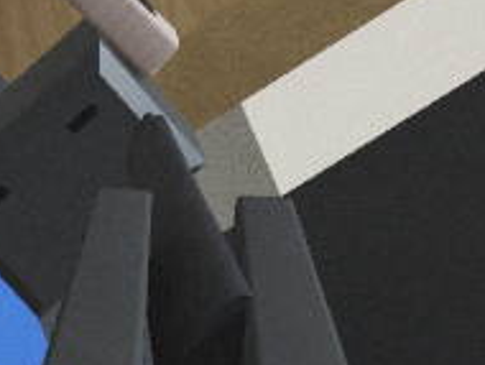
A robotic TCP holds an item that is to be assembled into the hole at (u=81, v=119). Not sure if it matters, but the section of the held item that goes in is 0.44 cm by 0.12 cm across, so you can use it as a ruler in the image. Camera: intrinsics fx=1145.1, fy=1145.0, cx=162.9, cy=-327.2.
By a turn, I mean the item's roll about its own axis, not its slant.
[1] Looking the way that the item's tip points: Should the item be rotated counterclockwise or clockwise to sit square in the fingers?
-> counterclockwise
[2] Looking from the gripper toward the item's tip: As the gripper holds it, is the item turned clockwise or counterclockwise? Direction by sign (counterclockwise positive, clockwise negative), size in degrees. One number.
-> -30
